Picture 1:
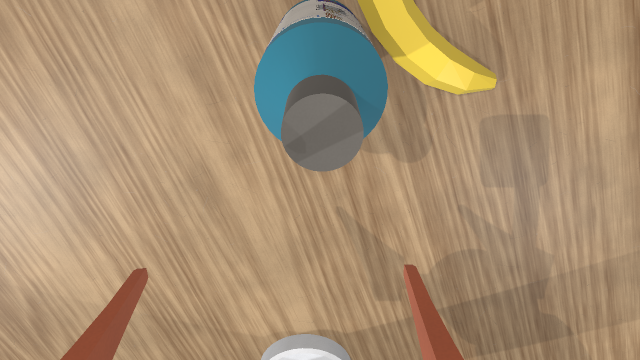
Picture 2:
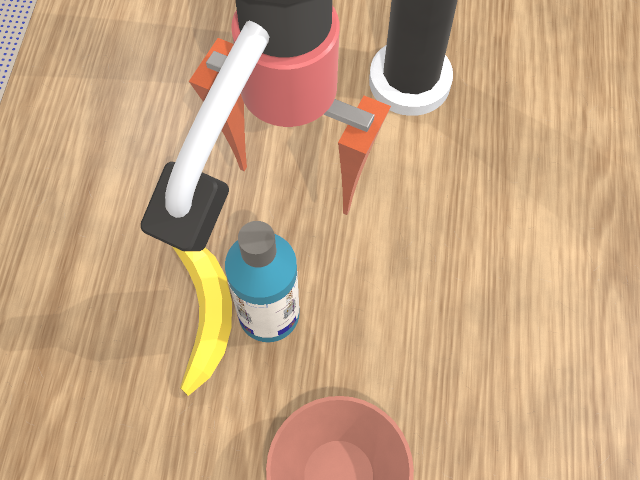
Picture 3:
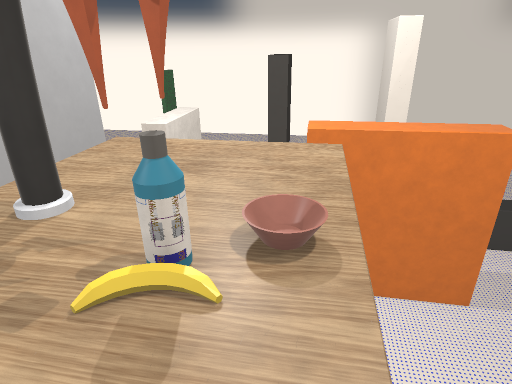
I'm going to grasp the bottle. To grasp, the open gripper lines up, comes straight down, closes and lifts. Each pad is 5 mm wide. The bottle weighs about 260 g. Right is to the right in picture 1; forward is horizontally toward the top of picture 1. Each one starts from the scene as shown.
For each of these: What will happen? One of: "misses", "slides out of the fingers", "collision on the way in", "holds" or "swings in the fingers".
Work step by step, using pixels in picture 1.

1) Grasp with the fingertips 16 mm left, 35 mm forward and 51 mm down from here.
Open fingertips: [133, 115] and [345, 112]
Their height above the table: 149 mm
Way in: a finger hits the bottle at [349, 128].
Answer: collision on the way in

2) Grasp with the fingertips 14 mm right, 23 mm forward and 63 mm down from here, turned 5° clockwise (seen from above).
Open fingertips: [221, 126] and [414, 139]
Their height above the table: 137 mm
Way in: clear.
The fingers overlap it by 34 mm from their tips.
They meet a corner or a slope.
That's too steep for friction to hold.
Answer: slides out of the fingers

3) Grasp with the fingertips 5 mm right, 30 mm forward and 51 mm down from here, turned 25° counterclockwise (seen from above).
Open fingertips: [206, 167] and [393, 81]
Their height above the table: 148 mm
Way in: clear.
The fingers overlap it by 23 mm from their tips.
Width at the pads: 29 mm
Once gripped, the pads press on it head-on.
Weight: about 260 g
Center of mass: [320, 67], 1 mm horizontally from the middle of where it's gripped
The pads can hold that.
Answer: holds
